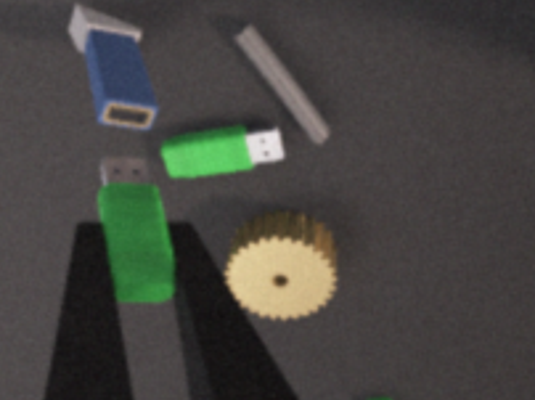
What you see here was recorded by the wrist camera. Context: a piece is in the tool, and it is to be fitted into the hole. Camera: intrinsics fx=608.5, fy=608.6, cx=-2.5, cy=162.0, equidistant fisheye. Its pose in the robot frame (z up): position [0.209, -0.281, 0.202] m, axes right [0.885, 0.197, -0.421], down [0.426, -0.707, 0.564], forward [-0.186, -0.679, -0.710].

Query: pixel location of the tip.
[122, 163]
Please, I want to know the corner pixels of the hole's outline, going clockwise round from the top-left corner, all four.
[110, 105], [150, 112], [145, 125], [106, 119]
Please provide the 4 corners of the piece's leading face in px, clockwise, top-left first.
[102, 156], [144, 158], [141, 169], [100, 168]
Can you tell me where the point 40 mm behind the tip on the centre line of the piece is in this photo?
[142, 278]
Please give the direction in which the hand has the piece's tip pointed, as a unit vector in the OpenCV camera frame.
[0.02, -0.68, 0.73]
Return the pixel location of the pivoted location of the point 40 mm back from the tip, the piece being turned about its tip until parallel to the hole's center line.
[144, 278]
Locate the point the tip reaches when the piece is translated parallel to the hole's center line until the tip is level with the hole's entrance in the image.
[115, 127]
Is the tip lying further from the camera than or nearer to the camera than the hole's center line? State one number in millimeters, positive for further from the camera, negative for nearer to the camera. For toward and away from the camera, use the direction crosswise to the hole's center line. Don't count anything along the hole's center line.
3.4
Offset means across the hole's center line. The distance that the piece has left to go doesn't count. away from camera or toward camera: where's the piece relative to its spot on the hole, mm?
away from camera, 3.4 mm
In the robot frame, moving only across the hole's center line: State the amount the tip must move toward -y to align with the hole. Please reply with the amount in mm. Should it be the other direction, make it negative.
-5.3
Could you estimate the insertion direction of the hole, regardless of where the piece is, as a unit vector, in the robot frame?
[-0.42, -0.01, -0.91]
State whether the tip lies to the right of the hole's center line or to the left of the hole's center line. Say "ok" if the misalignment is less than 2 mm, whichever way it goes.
Left
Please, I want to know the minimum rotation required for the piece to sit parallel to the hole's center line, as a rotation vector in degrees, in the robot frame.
[0, 1, 0]
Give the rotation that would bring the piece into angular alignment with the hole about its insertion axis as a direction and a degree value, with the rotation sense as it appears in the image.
clockwise 8.8 deg
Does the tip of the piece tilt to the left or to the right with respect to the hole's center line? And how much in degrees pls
Right, 0.9°
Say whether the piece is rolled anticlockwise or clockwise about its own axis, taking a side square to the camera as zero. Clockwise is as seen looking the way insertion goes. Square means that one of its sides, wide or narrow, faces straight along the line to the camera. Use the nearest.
Clockwise
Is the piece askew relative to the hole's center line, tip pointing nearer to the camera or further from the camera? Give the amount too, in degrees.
Further, 0.4°
